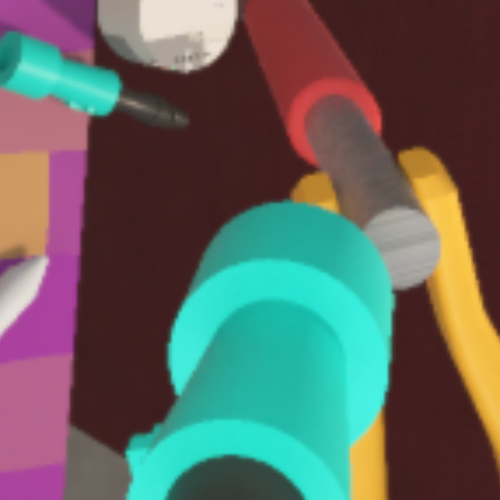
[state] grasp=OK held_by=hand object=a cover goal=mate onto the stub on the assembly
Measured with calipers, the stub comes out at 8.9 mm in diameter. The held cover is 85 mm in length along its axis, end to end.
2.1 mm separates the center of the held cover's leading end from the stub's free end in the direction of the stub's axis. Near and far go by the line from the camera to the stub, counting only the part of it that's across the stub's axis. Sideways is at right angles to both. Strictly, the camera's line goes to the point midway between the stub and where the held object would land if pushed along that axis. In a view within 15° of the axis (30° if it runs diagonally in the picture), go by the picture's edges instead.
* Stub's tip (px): (400, 248)
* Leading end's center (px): (294, 294)
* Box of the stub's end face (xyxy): [358, 208, 441, 288]
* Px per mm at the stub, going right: 9.4
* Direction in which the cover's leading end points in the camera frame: [0.19, -0.14, 0.97]
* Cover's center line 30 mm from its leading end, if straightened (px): (330, 422)
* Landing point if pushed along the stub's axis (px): (291, 287)
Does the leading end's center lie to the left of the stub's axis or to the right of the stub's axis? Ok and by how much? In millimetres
Left, 12 mm
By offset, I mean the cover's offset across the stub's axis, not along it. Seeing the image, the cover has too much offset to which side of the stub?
The left
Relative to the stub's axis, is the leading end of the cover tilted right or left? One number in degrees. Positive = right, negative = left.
11
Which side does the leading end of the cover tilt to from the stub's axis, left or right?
Right
